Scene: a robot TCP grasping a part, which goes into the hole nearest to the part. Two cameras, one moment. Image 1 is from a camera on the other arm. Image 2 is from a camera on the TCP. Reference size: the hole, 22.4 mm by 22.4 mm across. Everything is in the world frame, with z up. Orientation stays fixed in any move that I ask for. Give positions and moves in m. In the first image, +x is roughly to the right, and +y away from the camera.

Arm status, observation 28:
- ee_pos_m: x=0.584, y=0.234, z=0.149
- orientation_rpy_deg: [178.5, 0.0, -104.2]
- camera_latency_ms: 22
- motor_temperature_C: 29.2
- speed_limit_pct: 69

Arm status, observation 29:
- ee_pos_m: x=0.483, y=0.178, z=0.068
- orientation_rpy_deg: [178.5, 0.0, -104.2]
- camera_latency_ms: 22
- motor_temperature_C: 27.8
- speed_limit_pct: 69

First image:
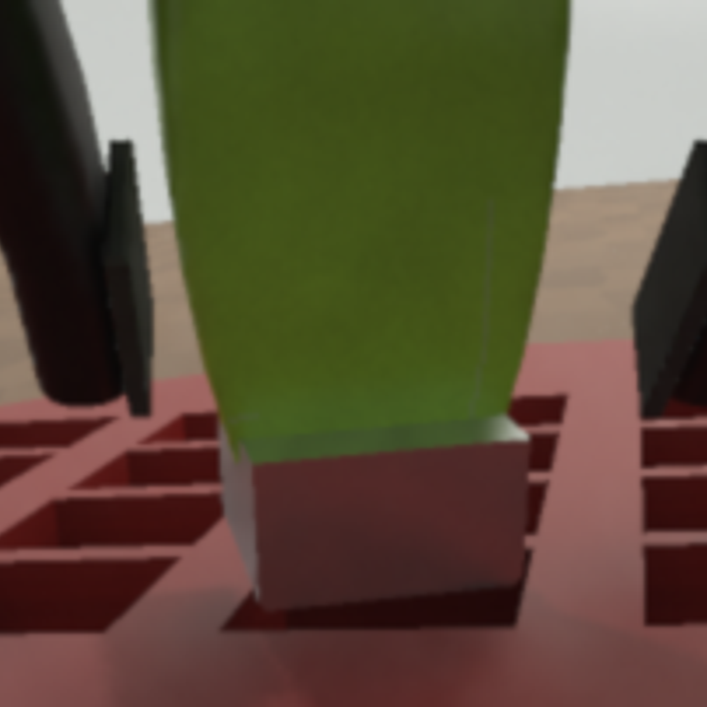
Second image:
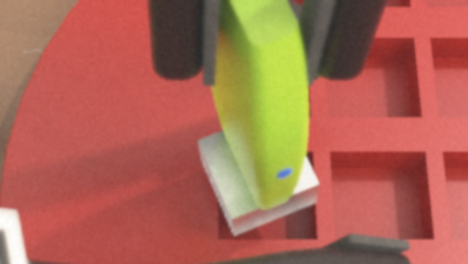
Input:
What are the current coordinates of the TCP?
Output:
x=0.483, y=0.178, z=0.068
